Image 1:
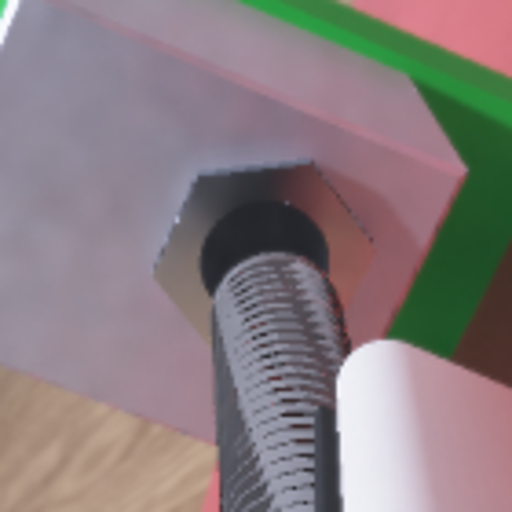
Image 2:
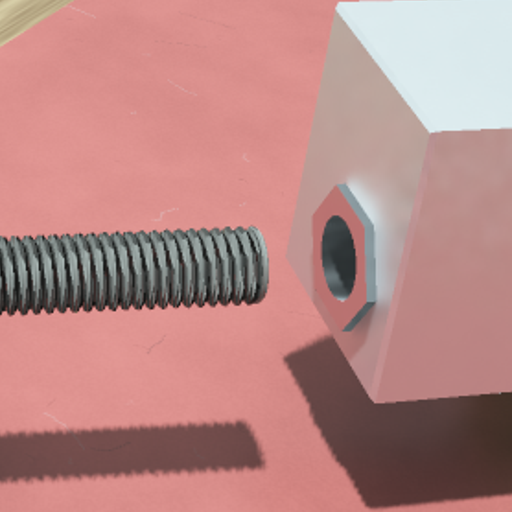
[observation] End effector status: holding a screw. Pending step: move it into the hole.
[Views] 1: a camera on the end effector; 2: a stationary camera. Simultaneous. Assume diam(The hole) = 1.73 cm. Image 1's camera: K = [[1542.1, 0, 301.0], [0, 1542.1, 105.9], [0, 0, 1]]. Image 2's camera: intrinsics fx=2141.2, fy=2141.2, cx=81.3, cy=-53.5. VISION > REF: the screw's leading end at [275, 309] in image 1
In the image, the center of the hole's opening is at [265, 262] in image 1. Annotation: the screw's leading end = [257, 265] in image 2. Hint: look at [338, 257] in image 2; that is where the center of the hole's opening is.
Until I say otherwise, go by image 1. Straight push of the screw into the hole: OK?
No. Swing the screw's rear end 3 deg toward the viewer, pivoting on its tip. Shift the screw 0.7 mm away from the viewer. Then guide it straight in.
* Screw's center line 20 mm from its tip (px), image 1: [286, 390]
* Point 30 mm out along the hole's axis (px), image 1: [280, 356]
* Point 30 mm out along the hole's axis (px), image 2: [200, 266]
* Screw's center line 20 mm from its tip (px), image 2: [161, 269]
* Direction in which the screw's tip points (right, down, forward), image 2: [0.97, -0.01, 0.24]
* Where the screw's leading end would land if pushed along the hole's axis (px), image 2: [340, 259]
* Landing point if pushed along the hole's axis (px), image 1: [266, 257]
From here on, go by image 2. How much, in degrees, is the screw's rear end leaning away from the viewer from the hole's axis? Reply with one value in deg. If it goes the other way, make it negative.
3
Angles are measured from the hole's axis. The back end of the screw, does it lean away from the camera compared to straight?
Yes
